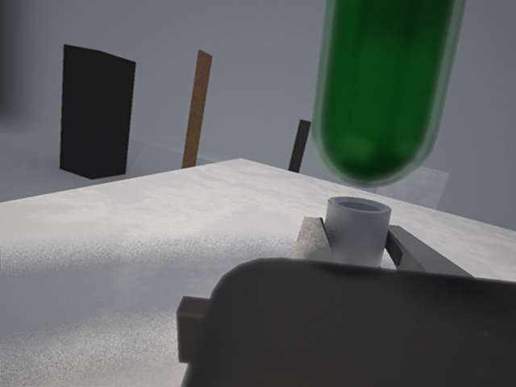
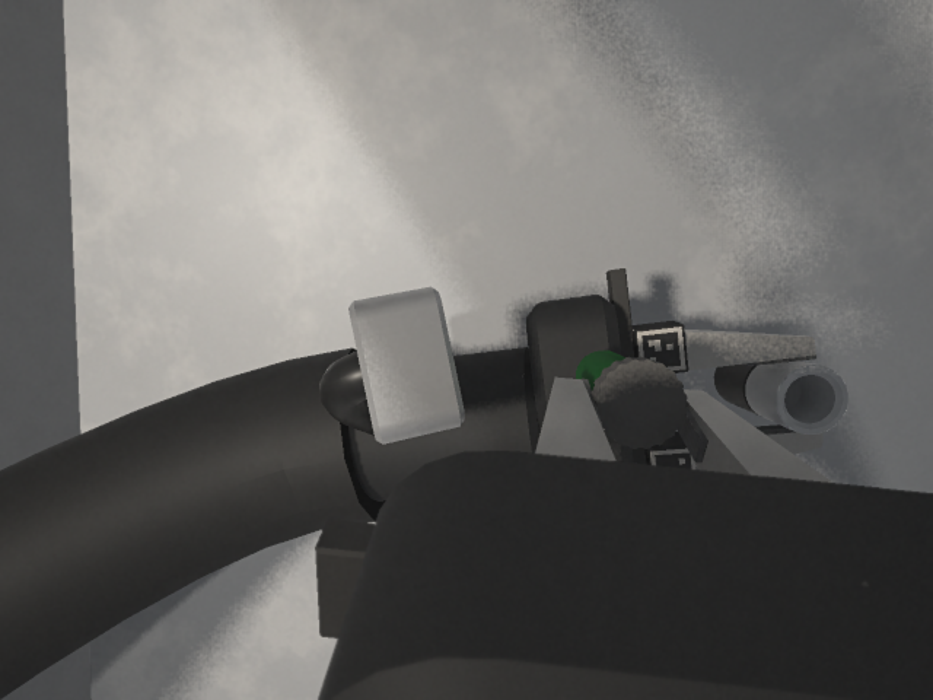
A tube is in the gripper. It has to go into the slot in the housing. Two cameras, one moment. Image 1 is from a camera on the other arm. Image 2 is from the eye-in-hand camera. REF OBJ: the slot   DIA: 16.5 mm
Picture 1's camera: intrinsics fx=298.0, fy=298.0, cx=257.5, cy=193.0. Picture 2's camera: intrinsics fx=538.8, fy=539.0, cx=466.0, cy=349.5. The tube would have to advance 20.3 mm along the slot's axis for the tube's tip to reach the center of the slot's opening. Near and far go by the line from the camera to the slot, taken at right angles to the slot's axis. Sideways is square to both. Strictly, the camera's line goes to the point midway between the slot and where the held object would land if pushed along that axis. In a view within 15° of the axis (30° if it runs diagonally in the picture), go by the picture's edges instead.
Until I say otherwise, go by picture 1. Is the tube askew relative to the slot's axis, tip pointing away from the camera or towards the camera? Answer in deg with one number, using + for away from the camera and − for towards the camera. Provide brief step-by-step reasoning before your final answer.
Tip at (361, 185)
20 mm back along its center line: (387, 25)
If it were straight, that would be at (387, 25)
The difference has a component of 0.2 px towards the camera
At about 2.68 px/mm, that's 0.2 / 2.68 = 0.1 mm
Its back end leans asin(0.1 / 20) = 0° that way
Answer: 0
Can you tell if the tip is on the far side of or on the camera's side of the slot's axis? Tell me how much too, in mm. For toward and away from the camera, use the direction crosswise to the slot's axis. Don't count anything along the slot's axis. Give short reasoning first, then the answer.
Picture 1: tip at (361, 185), slot at (358, 203)
Picture 2: tip at (597, 373), slot at (812, 400)
Let g be the gap along the axis, d the offset away from picture 1's camera, and s the offset to the right in picture 1
s ≈ -0.1 mm
In picture 1 it looks 2.6 mm out along the axis: 0.97 g + 0.23 d = 2.6
In picture 2 it looks -52.9 mm out along the axis: 0.53 g + 0.84 d + 0.13 s = -52.9
Solving: g = 20.7 mm, d = -76.0 mm
Answer: camera's side, 76.0 mm
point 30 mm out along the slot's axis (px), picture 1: (371, 124)
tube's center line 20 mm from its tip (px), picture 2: (612, 384)
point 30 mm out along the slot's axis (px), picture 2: (877, 420)
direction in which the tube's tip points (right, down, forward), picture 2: [0.05, -0.10, 0.99]
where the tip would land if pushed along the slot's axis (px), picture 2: (585, 365)
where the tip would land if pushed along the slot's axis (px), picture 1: (340, 313)
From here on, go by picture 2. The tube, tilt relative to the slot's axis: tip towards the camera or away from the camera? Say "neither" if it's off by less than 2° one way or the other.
neither
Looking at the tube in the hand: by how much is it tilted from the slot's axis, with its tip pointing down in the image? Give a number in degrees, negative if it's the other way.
0
